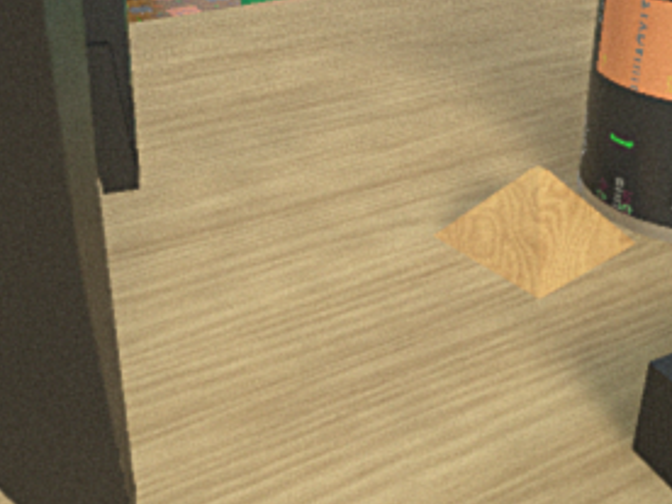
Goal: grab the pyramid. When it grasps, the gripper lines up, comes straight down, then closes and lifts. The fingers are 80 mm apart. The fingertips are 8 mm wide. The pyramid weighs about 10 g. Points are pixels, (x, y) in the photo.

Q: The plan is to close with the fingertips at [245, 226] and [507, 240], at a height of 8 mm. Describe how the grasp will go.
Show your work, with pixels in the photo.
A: Way in: a finger hits the pyramid at [535, 213].
Answer: A finger hits the pyramid on the way in.
